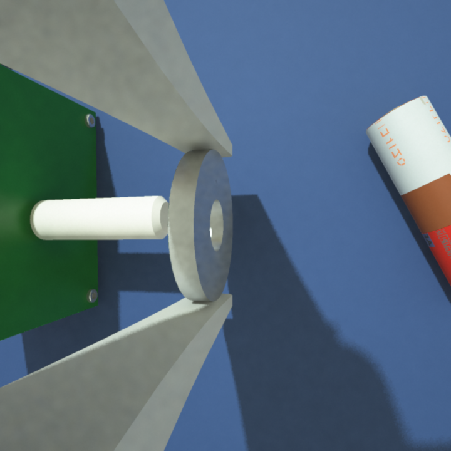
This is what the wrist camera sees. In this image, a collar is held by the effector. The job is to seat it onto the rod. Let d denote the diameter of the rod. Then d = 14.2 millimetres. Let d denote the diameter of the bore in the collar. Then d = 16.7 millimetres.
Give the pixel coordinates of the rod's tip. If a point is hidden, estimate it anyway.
(166, 217)
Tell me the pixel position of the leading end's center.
(195, 225)
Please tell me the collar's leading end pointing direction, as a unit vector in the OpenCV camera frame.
[-0.97, 0.00, 0.23]
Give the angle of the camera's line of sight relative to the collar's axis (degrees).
72 degrees
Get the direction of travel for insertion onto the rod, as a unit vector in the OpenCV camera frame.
[-0.97, 0.01, 0.26]
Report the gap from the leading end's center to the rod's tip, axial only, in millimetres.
9 mm
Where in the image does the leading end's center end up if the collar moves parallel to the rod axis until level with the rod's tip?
(169, 225)
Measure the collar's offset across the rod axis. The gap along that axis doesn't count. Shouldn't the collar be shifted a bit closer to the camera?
Yes
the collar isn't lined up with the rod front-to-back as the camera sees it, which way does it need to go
forward, toward the camera
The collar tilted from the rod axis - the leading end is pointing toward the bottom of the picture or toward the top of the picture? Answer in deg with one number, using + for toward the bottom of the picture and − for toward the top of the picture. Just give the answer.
-1
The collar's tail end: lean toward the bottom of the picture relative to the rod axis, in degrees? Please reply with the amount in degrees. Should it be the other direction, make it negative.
1
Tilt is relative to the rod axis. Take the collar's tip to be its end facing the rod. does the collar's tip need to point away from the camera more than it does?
yes
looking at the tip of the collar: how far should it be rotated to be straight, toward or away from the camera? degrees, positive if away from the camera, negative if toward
+2°
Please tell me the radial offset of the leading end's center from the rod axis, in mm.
4 mm
